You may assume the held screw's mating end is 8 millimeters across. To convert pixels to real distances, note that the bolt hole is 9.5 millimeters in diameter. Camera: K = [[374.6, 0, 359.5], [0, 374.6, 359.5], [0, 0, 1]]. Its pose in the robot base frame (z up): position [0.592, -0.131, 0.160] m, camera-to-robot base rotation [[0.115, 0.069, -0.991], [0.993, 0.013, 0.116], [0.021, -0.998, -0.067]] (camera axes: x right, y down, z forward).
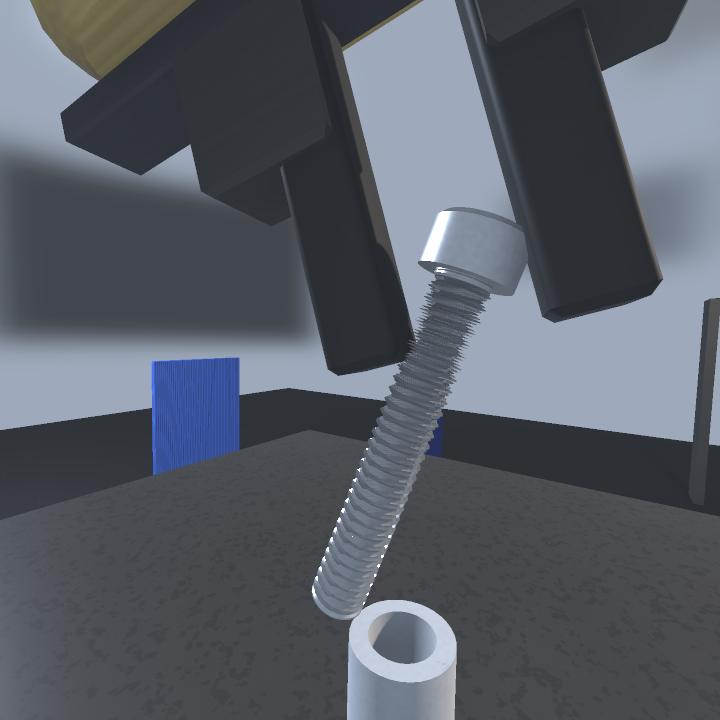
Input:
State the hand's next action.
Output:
Tilt the held screw's rear end 19 deg left and 6 deg farther from the camera, pivoting on its tip. Shift the held screw 9 mm right and 1 mm closer to the camera. Then guide it straight in.
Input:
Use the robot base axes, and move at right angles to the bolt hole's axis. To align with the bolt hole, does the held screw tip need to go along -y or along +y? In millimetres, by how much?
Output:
+y, 9 mm
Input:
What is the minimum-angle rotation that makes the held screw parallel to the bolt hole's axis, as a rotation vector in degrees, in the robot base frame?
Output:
[18, -9, 1]
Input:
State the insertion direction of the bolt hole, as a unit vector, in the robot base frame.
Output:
[0.04, -0.01, -1.00]
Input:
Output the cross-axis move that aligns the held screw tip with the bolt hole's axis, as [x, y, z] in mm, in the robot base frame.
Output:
[2.5, 9.1, 0.0]
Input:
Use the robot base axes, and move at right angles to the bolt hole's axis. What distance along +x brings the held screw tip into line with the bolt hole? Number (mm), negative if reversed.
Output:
3
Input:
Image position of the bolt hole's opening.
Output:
(402, 635)
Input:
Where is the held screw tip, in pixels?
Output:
(336, 597)
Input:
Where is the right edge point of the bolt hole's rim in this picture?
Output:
(436, 637)
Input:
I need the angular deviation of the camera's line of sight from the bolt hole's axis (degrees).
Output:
52 deg
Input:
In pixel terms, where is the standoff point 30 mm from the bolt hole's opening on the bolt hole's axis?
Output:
(408, 421)
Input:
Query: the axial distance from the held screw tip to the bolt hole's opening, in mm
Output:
4 mm
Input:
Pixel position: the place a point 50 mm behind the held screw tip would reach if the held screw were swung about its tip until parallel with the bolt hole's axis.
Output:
(345, 245)
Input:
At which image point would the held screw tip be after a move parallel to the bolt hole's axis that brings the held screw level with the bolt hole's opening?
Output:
(336, 625)
